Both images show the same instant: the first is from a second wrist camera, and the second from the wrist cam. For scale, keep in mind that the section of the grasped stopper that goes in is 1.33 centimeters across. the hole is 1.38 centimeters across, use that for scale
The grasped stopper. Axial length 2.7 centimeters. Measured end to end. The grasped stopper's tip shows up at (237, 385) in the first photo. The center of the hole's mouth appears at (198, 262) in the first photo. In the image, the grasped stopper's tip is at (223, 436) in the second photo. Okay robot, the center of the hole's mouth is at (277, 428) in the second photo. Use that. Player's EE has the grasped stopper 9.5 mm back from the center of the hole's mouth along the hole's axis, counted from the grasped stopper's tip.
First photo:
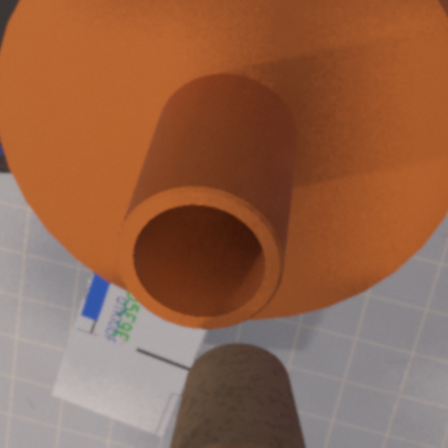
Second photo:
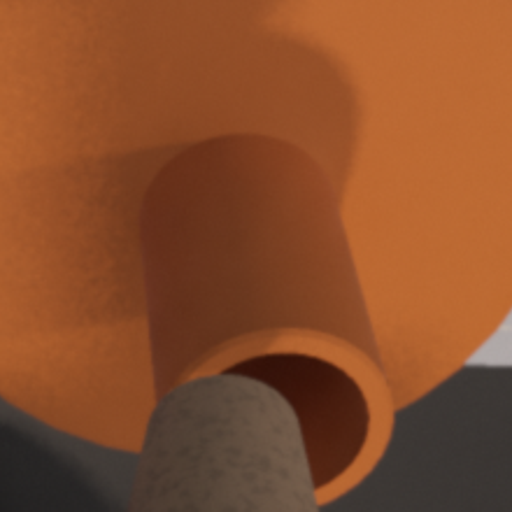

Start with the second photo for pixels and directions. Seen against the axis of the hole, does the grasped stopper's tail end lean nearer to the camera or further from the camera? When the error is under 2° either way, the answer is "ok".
ok
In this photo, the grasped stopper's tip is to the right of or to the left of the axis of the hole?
left
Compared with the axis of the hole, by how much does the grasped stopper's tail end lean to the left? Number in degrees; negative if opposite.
5
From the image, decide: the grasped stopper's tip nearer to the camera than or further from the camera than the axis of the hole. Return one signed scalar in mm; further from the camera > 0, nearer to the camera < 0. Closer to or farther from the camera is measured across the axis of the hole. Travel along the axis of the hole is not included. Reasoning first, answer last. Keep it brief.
The second photo: tip at (223, 436), hole at (277, 428)
The first photo: tip at (237, 385), hole at (198, 262)
Let g be the gap along the axis, d the offset away from the second photo's camera, and s the offset to the right in the second photo
s ≈ -3.8 mm
In the second photo it looks -0.1 mm out along the axis: 0.66 g + 0.75 d + 0.02 s = -0.1
In the first photo it looks 10.8 mm out along the axis: 0.57 g - 0.78 d + 0.27 s = 10.8
Solving: g = 9.4 mm, d = -8.3 mm
=> -8.3
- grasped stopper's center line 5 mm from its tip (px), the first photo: (237, 420)
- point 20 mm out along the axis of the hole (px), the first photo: (170, 390)
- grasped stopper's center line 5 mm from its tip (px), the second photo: (223, 488)
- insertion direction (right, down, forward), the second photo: [-0.10, -0.42, 0.90]
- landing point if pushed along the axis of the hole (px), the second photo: (210, 347)
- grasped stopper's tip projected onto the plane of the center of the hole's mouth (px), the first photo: (246, 326)
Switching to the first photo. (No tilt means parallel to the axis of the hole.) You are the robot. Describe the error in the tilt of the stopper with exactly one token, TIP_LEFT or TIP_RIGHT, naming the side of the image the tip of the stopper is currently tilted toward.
TIP_LEFT
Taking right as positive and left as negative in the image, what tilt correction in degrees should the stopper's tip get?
6°
